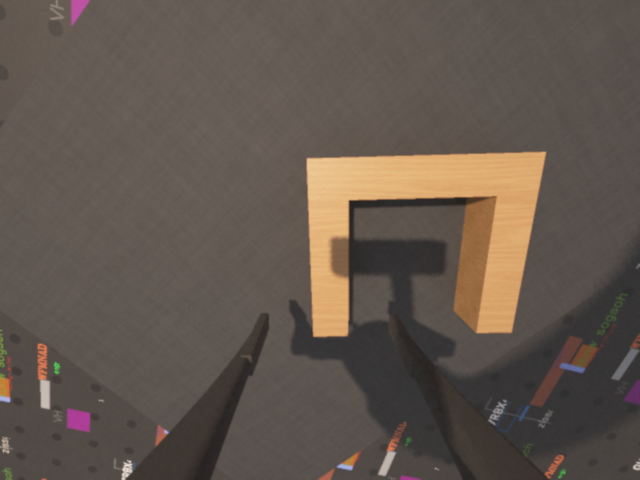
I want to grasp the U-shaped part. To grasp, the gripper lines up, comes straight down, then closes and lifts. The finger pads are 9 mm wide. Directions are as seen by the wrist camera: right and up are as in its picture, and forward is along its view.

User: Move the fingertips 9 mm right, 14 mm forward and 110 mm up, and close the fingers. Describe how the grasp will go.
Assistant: A finger hits the U-shaped part on the way in.

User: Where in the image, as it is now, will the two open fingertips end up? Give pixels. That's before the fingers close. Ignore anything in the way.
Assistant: (286, 158) and (395, 160)
